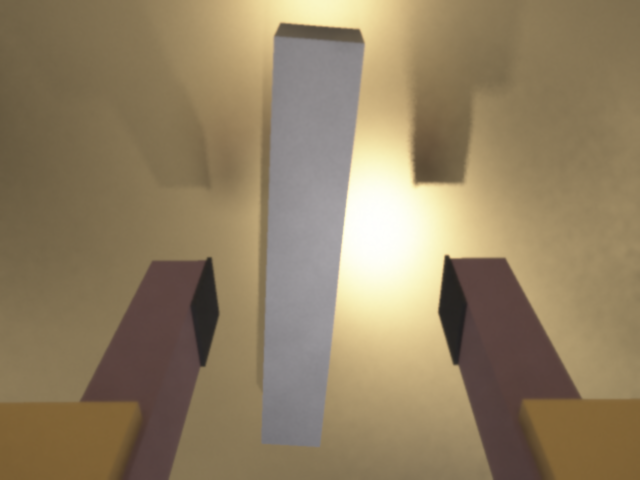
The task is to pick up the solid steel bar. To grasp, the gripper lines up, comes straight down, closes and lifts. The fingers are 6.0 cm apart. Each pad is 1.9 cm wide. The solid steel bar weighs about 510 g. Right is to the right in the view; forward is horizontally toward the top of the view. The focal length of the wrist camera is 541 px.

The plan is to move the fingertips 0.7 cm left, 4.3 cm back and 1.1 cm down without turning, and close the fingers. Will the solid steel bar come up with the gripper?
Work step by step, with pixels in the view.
Open fingertips: (212, 374) and (397, 373)
Their height above the table: 2.5 cm
Way in: clear.
Between the pads: nothing. They close 0.4 cm short of it.
Answer: No

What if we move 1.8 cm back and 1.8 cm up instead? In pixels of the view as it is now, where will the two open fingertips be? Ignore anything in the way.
(210, 384) and (445, 382)
